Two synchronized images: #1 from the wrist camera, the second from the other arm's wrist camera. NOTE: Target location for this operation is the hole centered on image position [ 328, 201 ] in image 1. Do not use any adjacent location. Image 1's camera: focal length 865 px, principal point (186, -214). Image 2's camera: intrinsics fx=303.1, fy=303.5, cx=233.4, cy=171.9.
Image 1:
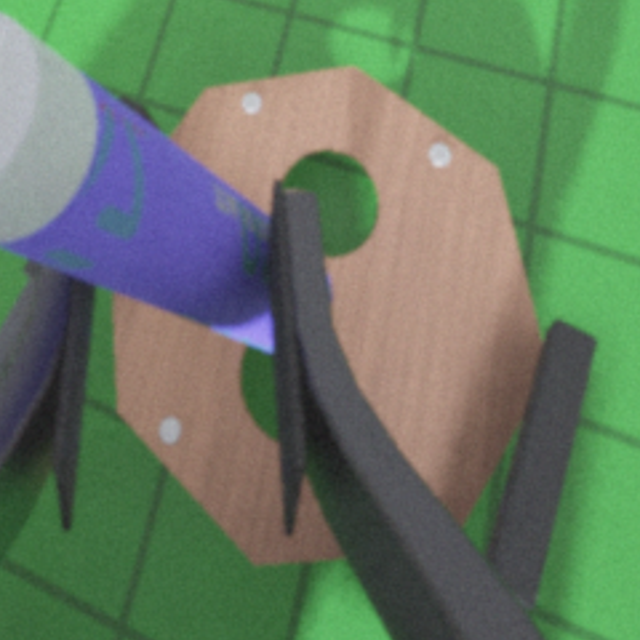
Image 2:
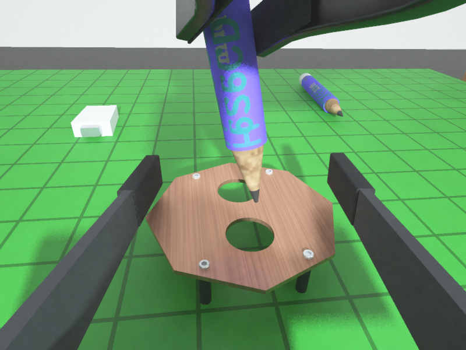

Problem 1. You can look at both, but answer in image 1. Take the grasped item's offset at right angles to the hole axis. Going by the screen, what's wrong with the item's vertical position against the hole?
It's low
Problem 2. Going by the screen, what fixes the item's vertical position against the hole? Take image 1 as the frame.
Bring it higher
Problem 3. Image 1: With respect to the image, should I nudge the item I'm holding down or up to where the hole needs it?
up
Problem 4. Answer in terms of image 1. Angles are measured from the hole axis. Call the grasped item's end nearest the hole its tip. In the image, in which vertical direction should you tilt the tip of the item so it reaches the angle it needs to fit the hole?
Up
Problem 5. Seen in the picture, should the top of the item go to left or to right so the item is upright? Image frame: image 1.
right
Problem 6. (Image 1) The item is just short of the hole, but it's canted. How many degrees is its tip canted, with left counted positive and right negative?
-8.9°
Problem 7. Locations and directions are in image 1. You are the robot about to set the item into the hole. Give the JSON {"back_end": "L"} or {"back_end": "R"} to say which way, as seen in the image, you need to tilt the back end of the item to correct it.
{"back_end": "R"}
